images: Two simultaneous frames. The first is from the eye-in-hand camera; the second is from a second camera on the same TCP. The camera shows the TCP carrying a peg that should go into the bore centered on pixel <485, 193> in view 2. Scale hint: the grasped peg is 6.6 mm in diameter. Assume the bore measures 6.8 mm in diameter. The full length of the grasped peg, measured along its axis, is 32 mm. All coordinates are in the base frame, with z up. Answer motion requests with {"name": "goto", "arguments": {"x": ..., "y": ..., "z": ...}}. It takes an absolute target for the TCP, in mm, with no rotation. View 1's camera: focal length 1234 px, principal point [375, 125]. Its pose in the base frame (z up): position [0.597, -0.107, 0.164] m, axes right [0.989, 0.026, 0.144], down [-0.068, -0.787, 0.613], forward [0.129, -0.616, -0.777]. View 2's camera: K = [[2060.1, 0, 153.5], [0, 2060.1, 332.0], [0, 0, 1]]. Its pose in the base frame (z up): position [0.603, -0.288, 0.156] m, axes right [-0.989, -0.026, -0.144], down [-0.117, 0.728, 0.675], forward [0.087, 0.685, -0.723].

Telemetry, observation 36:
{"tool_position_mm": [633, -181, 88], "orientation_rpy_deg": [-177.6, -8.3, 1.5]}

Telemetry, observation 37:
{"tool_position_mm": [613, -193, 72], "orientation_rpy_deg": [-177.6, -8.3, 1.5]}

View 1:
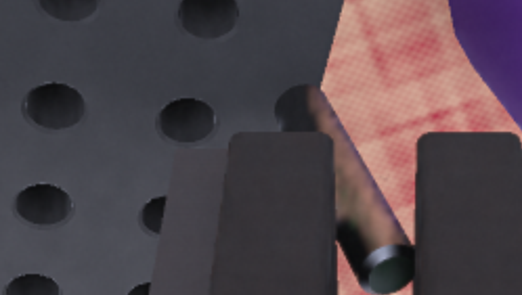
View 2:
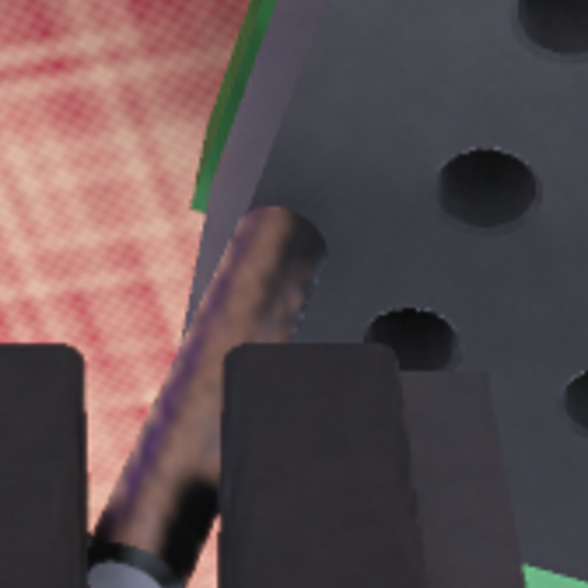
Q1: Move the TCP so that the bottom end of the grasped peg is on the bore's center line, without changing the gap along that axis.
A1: {"name": "goto", "arguments": {"x": 600, "y": -197, "z": 72}}
